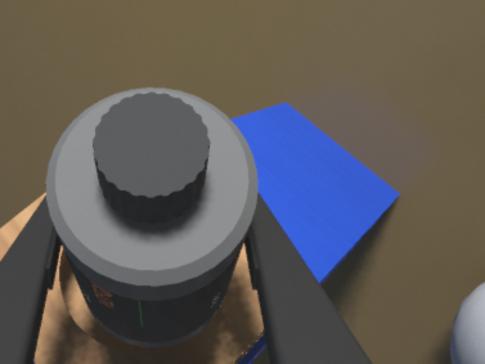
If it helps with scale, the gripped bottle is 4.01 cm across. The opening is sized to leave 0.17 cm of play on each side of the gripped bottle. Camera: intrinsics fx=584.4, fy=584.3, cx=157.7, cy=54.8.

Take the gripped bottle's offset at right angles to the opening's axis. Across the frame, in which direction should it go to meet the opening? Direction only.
left
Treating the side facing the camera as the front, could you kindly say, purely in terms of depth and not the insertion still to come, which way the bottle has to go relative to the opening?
Toward the back
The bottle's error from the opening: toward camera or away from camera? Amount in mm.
Toward camera, 1.8 mm.
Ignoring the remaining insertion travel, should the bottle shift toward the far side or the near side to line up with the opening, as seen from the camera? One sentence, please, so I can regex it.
It should shift toward the far side.
